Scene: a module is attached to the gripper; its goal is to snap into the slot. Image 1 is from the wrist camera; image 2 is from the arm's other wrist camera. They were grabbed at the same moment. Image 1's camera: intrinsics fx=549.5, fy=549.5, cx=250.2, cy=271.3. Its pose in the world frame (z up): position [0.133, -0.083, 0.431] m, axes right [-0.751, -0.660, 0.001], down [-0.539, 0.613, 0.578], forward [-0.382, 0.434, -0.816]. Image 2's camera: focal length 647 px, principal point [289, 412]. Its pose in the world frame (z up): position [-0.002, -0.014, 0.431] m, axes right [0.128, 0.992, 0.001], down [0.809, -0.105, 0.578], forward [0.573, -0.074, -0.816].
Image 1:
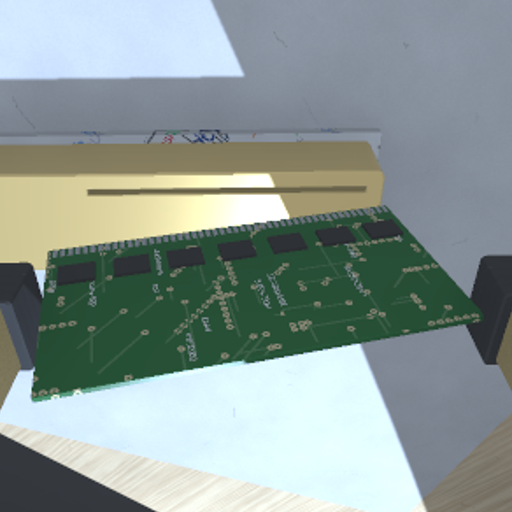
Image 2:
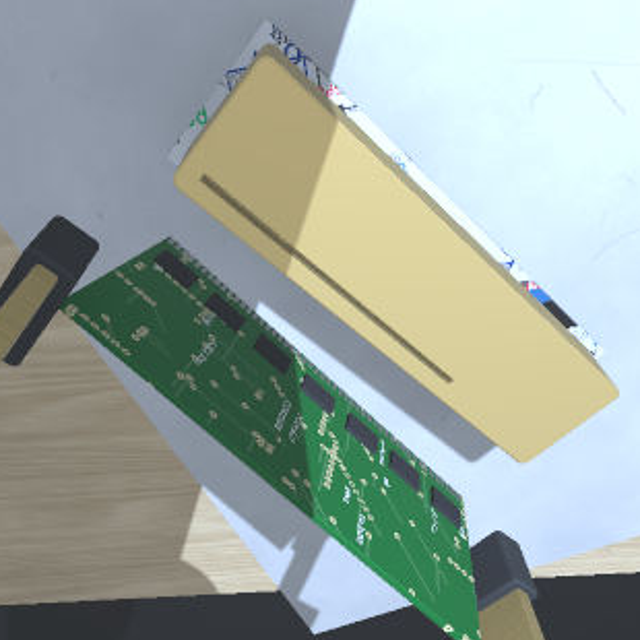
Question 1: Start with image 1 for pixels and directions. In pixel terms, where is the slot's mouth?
[226, 191]
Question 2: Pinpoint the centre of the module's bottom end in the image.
[226, 228]
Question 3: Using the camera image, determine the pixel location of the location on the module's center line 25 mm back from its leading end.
[245, 278]
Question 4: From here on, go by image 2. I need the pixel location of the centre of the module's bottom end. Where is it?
[322, 375]
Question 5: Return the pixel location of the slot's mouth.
[338, 290]
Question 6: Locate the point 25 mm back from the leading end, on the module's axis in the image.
[308, 420]
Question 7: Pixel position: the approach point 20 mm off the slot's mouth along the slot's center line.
[343, 321]
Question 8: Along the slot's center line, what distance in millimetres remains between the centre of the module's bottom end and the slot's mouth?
39.5 mm
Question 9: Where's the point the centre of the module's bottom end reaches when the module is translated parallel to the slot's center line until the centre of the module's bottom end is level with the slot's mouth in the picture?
[317, 305]
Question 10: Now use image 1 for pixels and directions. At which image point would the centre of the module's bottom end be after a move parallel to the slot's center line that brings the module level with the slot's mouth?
[230, 170]
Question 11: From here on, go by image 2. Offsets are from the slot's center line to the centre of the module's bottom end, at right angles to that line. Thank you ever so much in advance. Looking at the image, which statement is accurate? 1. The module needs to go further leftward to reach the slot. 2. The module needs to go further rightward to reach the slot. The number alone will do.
2
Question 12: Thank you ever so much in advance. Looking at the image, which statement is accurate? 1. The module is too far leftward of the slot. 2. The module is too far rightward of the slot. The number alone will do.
1
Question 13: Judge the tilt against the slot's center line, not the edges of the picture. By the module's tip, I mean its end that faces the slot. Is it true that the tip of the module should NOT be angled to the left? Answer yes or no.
no
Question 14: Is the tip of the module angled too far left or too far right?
Too far right
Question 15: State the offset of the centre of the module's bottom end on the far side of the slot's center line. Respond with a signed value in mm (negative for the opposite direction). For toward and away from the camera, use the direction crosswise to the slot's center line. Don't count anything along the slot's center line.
4.1
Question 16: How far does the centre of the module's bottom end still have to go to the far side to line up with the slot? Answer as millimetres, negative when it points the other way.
-4.1
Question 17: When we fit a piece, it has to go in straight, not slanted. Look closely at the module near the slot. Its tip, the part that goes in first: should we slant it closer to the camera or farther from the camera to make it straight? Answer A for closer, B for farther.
A
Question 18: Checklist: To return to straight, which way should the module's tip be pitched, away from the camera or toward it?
The tip should be pitched 10° toward the camera.
